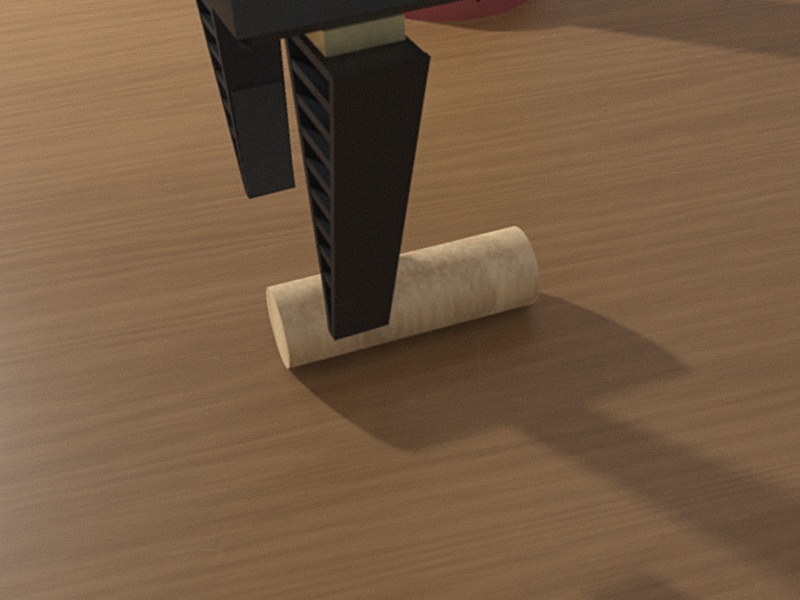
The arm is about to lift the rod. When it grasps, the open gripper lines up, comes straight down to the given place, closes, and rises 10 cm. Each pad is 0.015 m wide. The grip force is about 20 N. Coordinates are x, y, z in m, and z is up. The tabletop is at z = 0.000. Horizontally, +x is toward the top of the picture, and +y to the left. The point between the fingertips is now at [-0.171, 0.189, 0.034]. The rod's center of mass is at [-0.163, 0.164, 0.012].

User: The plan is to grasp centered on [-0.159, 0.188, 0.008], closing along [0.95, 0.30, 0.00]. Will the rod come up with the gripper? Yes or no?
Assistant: Yes
